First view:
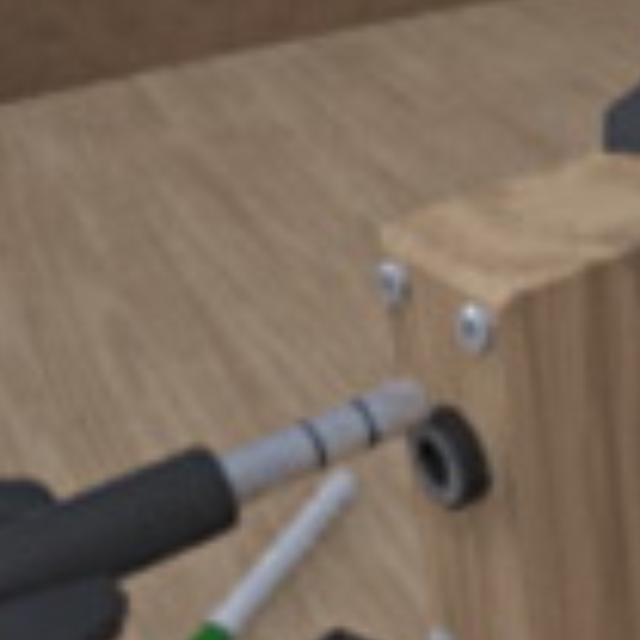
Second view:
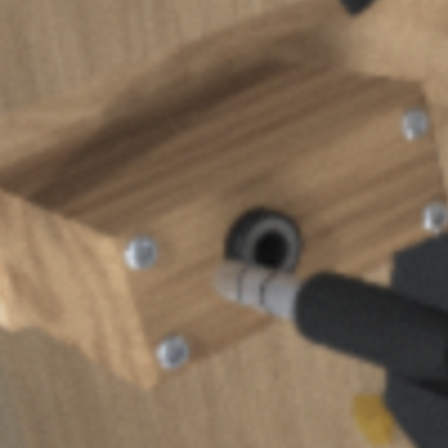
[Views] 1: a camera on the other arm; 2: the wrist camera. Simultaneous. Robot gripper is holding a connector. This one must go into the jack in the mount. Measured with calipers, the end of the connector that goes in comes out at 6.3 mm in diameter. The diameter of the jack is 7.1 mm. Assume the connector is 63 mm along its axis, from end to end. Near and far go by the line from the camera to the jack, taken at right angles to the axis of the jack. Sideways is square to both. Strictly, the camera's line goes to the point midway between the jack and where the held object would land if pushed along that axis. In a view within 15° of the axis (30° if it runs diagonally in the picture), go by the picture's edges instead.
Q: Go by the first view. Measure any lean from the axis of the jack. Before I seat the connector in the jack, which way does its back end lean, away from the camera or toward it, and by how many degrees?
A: Toward the camera, by 6 degrees.
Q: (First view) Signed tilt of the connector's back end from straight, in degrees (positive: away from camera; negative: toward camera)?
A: -6°
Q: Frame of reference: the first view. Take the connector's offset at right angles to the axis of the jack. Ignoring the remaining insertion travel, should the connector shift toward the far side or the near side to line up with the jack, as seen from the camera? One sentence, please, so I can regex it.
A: It should shift toward the far side.
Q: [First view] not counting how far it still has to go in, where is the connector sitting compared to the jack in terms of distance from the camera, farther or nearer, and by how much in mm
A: nearer, 4.4 mm
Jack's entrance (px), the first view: [434, 463]
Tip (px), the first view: [420, 399]
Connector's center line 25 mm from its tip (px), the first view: [249, 473]
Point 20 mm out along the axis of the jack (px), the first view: [296, 524]
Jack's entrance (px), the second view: [270, 250]
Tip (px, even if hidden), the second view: [228, 277]
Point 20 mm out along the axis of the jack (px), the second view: [342, 276]
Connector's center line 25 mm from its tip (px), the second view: [307, 302]
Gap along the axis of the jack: 0.5 mm
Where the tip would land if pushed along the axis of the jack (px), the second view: [226, 276]
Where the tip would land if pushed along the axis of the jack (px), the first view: [423, 398]
